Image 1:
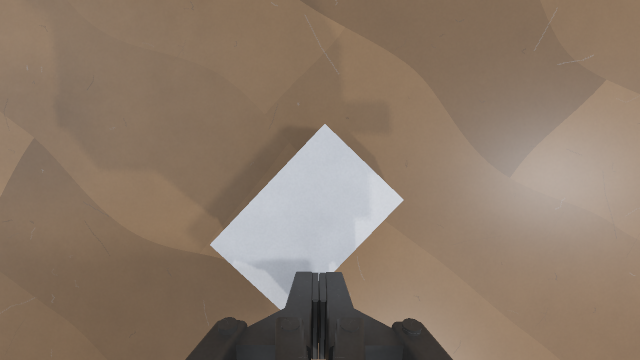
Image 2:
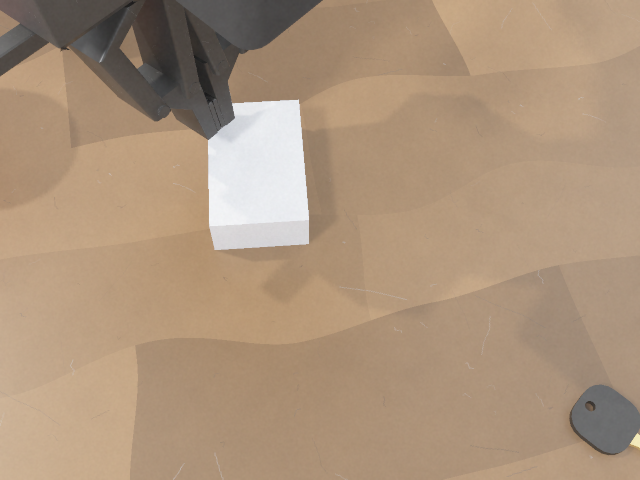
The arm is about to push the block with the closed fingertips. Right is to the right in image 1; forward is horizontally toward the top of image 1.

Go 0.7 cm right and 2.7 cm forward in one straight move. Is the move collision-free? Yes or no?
Yes
